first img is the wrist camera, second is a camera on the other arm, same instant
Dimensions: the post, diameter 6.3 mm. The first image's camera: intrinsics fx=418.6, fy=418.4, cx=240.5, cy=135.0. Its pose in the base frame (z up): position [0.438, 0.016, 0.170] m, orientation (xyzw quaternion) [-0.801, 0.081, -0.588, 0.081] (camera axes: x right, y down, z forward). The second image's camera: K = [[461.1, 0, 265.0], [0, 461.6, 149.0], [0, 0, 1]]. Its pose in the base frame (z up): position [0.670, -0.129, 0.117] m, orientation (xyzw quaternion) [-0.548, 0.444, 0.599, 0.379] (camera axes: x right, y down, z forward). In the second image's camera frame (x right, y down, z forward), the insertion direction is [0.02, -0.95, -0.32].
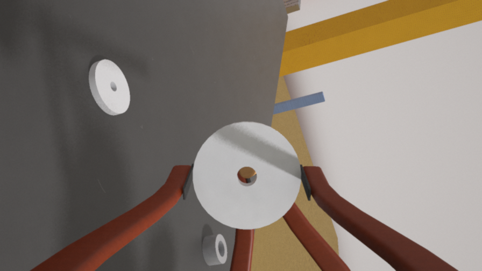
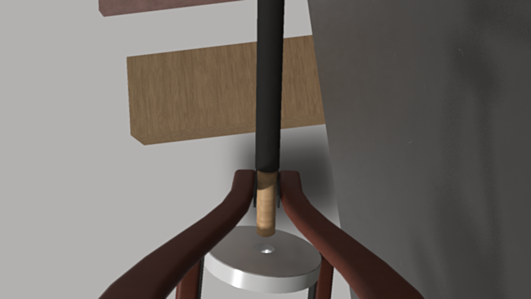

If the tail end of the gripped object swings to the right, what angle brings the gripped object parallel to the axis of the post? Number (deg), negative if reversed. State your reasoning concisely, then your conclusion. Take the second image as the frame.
Leading end at (263, 247)
10 mm back along its center line: (259, 275)
If it were straight, that would be at (263, 273)
The difference has a component of 3.7 px to the left
At about 2.92 px/mm, that's 3.7 / 2.92 = 1.3 mm
Its tail end leans asin(1.3 / 10) = 7° that way, so its leading end points to the right
Answer: 7
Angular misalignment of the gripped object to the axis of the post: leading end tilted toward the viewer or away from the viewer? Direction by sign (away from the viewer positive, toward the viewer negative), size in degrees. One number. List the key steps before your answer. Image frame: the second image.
Leading end at (263, 247)
10 mm back along its center line: (259, 275)
If it were straight, that would be at (263, 273)
The difference has a component of 2.1 px toward the viewer
At about 1.68 px/mm, that's 2.1 / 1.68 = 1.2 mm
Its tail end leans asin(1.2 / 10) = 7° that way, so its leading end points away from the viewer
Answer: 7
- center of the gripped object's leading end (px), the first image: (246, 173)
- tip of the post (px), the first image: (246, 170)
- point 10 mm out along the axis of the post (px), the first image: (242, 172)
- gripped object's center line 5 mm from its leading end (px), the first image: (246, 176)
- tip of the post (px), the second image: (265, 233)
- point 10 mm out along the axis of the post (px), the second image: (265, 259)
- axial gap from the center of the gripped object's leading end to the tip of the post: 4.9 mm
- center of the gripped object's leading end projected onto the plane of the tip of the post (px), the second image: (263, 235)
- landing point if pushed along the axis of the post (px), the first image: (248, 172)
